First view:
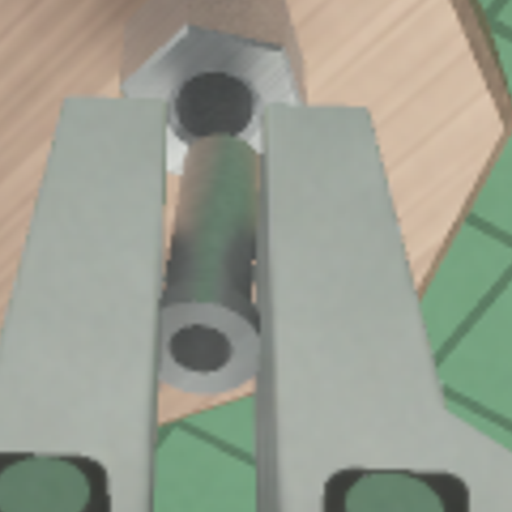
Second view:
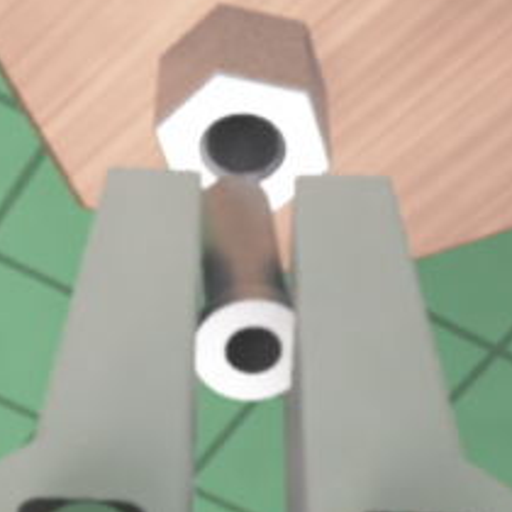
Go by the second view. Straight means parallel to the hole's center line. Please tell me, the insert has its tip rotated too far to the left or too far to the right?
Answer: Too far to the left.

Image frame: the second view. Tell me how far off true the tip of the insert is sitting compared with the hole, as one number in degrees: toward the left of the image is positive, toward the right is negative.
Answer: 4°

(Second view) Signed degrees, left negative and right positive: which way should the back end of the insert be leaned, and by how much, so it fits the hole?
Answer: -4°

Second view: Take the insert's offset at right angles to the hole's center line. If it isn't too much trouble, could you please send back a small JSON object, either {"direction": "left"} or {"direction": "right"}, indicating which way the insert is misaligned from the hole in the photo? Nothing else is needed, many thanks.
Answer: {"direction": "left"}

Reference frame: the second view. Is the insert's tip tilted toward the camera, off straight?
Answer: No.

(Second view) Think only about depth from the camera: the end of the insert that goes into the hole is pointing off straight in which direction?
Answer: Away from the camera

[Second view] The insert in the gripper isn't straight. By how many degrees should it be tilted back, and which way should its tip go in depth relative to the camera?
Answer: 6°, tip toward the camera
